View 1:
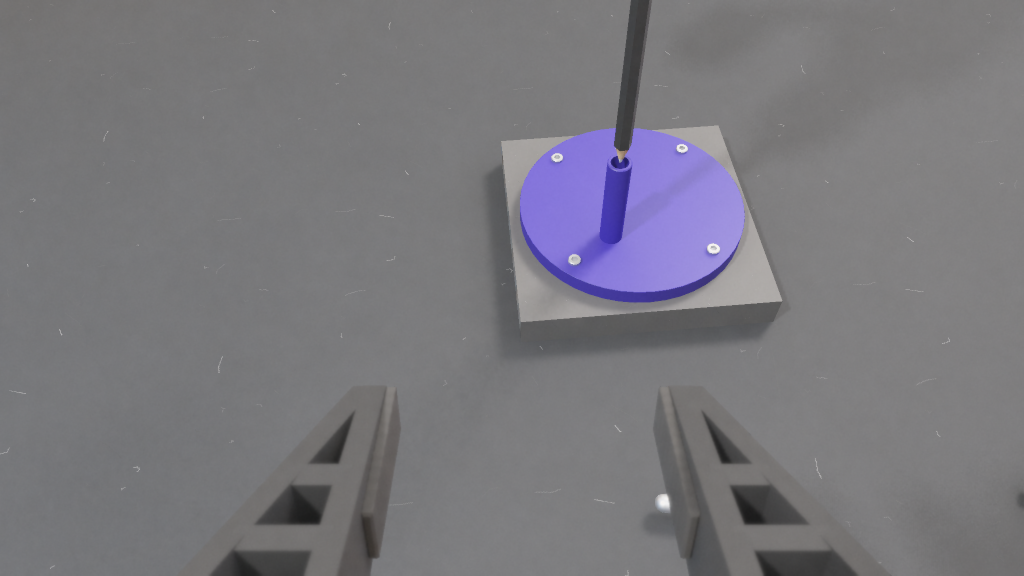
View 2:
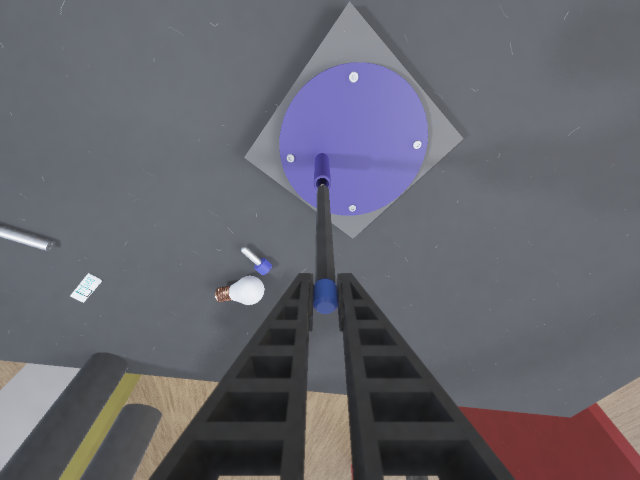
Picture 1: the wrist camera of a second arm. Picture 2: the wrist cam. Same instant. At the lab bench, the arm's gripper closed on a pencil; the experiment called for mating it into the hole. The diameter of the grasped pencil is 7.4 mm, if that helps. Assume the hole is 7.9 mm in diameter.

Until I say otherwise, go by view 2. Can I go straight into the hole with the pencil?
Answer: Yes. It's lined up and straight, so push it straight in.
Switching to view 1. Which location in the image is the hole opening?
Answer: (620, 162)
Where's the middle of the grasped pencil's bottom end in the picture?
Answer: (620, 161)
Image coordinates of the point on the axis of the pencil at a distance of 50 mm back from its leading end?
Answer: (633, 63)
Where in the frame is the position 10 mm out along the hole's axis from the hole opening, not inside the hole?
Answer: (622, 144)
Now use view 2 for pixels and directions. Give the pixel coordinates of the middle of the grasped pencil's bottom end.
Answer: (322, 184)
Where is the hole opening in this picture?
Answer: (322, 184)
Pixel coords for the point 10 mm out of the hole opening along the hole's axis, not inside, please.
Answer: (322, 190)
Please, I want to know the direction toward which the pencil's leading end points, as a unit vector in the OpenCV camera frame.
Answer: [0.00, -0.56, 0.83]
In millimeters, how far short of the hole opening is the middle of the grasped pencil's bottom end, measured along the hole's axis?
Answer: 0.2 mm
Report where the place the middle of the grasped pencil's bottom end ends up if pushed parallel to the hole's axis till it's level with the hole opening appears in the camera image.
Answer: (322, 184)
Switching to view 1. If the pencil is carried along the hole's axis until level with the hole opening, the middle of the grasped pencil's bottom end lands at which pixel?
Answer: (620, 162)
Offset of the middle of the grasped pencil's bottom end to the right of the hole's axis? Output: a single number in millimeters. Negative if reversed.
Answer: 0.2
